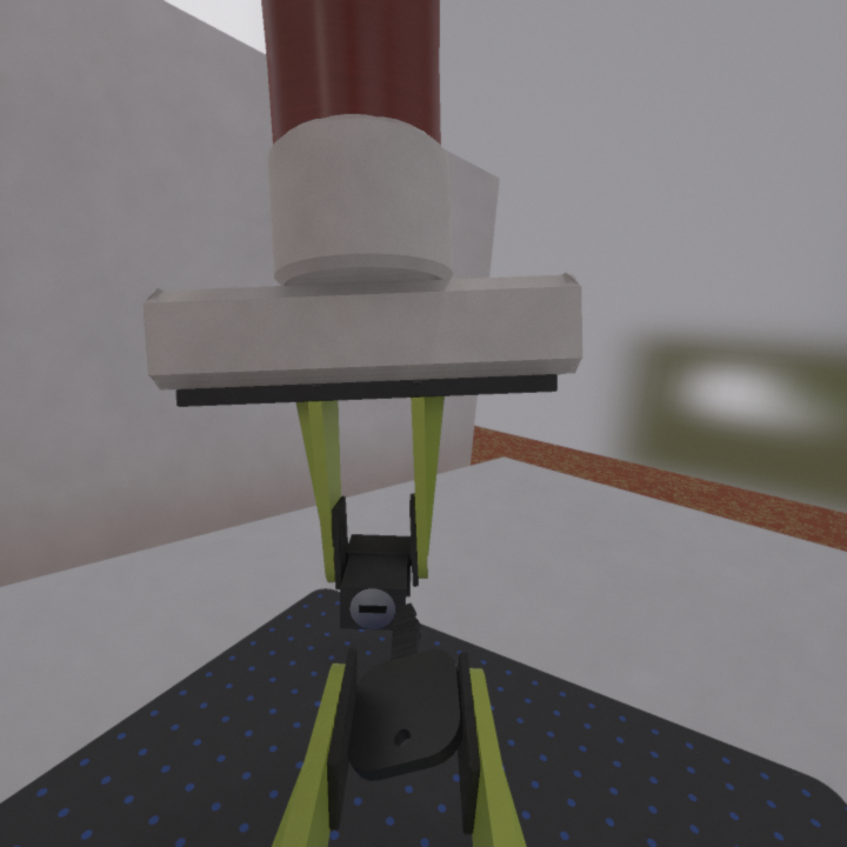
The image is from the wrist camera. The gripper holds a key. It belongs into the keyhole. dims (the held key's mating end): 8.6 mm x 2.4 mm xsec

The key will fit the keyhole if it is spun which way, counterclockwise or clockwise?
clockwise
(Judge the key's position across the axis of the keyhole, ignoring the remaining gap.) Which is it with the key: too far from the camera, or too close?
Too close to the camera, 5.9 mm.
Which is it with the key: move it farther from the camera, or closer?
Move it farther from the camera, 5.9 mm.
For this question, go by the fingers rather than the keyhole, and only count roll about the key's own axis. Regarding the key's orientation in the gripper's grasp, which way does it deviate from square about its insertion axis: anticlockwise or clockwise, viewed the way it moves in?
Anticlockwise
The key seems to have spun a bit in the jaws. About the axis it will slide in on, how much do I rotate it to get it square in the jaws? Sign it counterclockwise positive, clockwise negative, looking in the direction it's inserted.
-22°
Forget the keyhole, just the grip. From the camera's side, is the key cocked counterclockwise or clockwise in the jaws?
counterclockwise
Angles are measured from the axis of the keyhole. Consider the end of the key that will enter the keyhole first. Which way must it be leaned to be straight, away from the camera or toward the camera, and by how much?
Away from the camera, 9°
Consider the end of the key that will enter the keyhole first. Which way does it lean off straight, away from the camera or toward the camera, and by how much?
Toward the camera, 9°
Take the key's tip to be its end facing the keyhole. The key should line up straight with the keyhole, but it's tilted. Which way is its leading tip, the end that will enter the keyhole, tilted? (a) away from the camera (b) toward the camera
b
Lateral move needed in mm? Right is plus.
-11.2 mm
